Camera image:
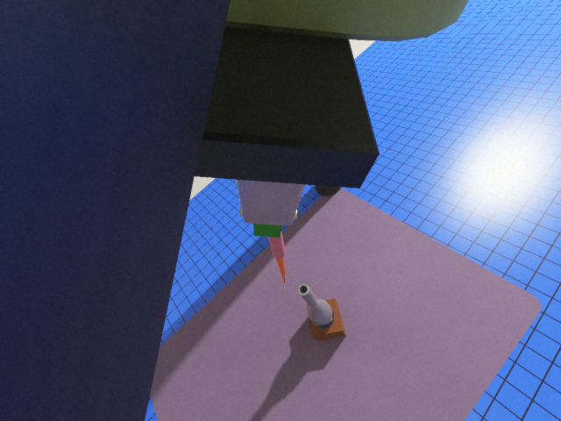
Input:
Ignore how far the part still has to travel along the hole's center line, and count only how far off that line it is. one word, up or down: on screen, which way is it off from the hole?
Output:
up

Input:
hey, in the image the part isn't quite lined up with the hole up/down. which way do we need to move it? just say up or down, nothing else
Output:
down

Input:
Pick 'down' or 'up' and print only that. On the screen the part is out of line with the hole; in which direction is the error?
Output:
up

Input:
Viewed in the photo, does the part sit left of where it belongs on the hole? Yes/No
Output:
Yes

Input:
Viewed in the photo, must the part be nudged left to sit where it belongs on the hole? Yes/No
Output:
No

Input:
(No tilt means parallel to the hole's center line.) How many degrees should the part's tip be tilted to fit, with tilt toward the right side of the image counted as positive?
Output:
12°

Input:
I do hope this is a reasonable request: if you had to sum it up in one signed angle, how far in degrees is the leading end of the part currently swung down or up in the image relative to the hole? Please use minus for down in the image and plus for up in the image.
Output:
-6°

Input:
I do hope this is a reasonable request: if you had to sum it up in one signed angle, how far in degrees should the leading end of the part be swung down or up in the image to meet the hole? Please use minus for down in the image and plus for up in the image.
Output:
+6°

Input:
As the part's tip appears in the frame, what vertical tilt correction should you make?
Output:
Tip tilted up
